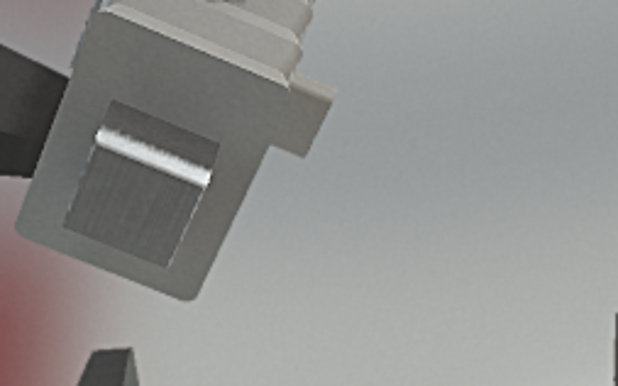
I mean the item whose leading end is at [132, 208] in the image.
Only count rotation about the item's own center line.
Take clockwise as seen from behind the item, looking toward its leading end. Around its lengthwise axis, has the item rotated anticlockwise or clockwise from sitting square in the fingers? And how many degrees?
anticlockwise, 4.1°
